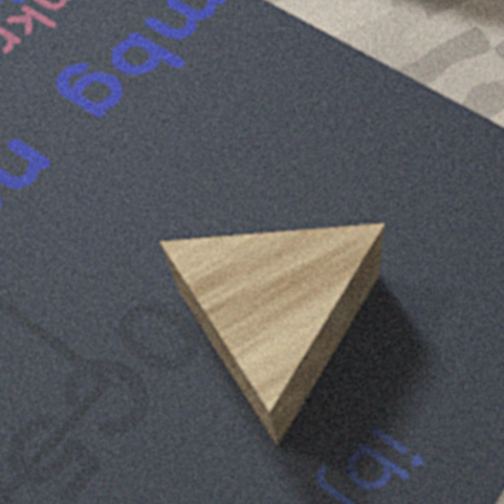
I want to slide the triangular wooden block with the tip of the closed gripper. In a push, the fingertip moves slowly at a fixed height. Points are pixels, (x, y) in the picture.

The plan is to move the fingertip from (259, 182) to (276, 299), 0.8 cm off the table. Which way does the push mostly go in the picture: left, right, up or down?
down

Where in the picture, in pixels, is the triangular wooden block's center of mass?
(275, 312)

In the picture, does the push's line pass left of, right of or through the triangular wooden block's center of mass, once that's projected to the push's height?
Through it

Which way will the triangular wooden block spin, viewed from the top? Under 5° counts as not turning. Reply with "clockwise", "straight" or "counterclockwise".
straight
